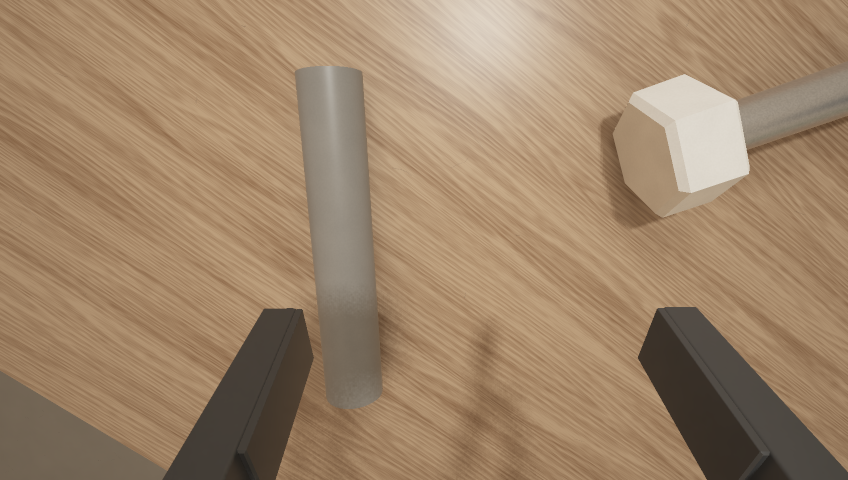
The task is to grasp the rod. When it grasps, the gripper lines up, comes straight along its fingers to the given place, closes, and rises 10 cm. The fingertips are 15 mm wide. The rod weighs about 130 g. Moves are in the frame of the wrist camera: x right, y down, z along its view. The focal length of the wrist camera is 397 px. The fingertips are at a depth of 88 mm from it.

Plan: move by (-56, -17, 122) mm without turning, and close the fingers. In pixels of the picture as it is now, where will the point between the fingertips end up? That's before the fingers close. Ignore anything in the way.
(340, 246)

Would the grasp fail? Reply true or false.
false
